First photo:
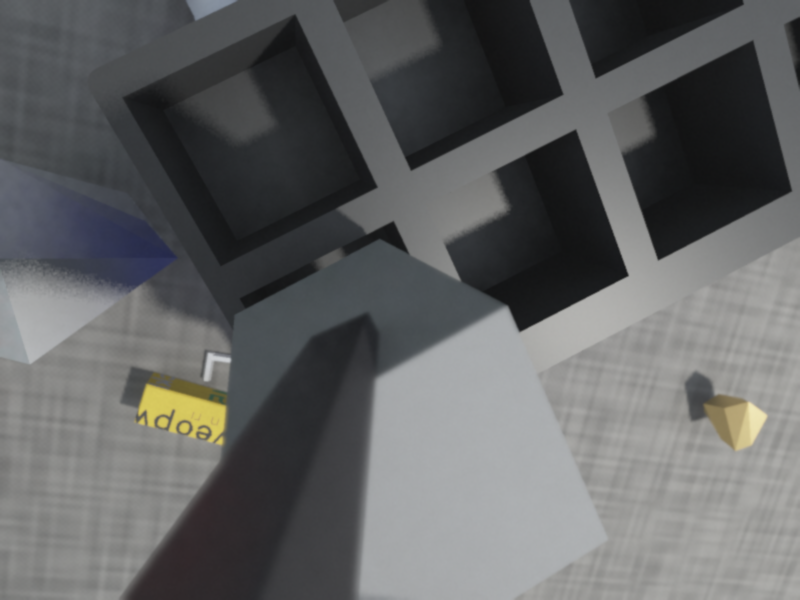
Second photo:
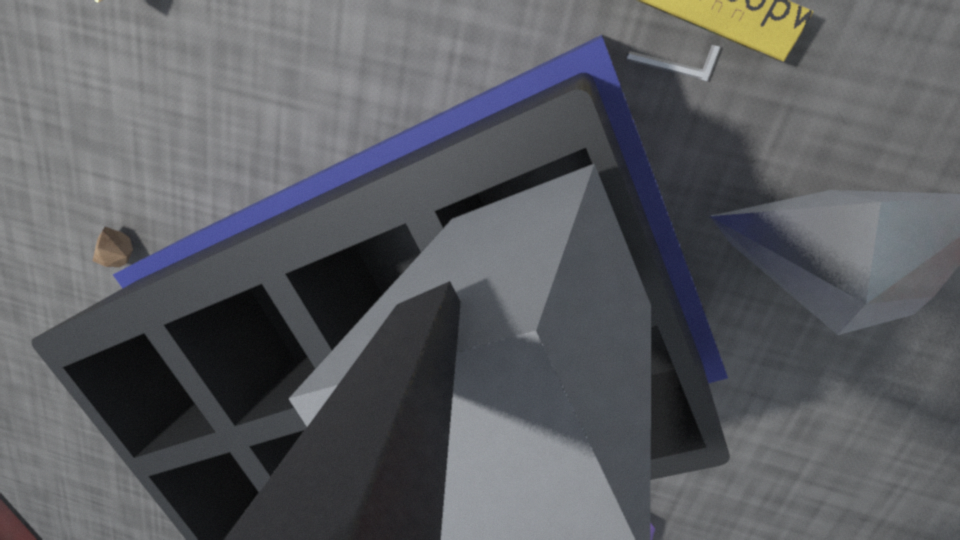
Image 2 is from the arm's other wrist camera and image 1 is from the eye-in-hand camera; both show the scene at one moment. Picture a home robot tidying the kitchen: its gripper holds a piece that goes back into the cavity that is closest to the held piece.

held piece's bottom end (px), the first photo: [344, 344]
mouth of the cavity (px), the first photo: [355, 332]
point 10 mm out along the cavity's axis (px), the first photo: [359, 343]
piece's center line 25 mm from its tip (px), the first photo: [362, 375]
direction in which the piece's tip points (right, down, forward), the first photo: [-0.24, -0.21, 0.95]
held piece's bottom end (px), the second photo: [549, 261]
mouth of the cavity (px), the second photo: [539, 253]
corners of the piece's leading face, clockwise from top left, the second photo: [452, 219], [594, 163], [651, 305], [513, 342]
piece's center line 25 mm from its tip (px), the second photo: [532, 306]
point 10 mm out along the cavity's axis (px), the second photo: [535, 267]
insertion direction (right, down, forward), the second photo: [0.19, -0.40, 0.90]
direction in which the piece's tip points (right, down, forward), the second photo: [0.26, -0.42, 0.87]
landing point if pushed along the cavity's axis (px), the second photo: [552, 251]
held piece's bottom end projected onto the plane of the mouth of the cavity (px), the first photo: [342, 335]
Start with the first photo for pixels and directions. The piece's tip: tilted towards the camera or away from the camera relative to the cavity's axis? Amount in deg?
1° away
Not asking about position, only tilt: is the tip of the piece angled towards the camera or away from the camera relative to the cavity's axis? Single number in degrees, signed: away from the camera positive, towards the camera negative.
1
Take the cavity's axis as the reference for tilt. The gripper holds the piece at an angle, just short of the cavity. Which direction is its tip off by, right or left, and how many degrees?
Left, 5 degrees
